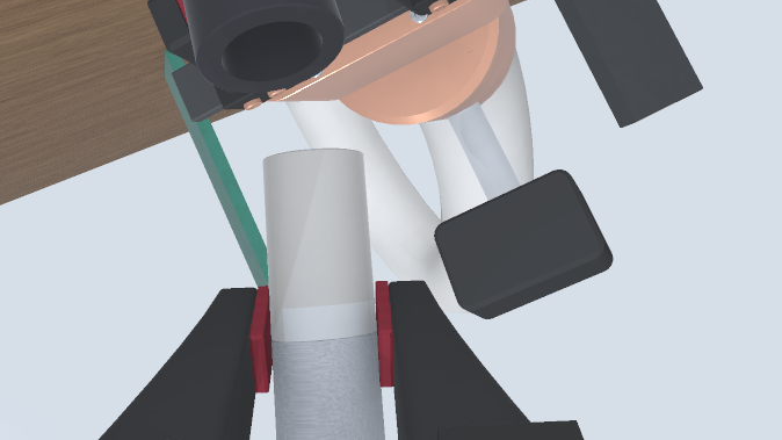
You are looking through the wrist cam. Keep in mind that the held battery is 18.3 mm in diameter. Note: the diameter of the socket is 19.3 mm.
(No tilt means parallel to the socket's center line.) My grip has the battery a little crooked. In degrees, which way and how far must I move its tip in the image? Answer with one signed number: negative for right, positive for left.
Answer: 11.5°
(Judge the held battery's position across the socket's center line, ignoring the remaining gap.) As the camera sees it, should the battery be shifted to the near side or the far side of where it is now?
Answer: the near side
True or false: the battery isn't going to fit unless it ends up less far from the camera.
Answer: True
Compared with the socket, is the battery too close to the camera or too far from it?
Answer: Too far
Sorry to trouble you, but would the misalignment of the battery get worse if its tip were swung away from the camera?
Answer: No
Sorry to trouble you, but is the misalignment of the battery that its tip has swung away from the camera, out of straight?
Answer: No
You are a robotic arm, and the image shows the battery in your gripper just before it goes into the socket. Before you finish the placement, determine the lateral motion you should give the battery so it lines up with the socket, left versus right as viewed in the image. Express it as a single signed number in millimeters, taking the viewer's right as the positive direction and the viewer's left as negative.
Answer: -2.2 mm
